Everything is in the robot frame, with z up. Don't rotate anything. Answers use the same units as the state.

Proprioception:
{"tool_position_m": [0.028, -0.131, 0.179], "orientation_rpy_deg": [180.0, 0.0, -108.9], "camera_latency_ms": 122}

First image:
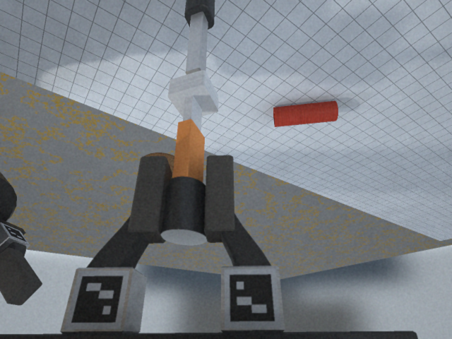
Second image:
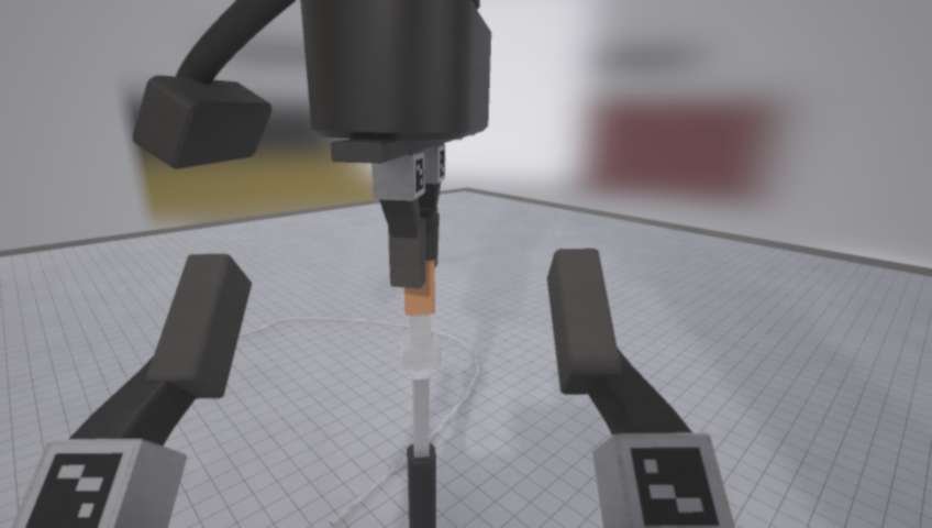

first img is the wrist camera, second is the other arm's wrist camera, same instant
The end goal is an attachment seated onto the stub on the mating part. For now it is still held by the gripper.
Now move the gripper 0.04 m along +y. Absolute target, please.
[0.028, -0.091, 0.179]
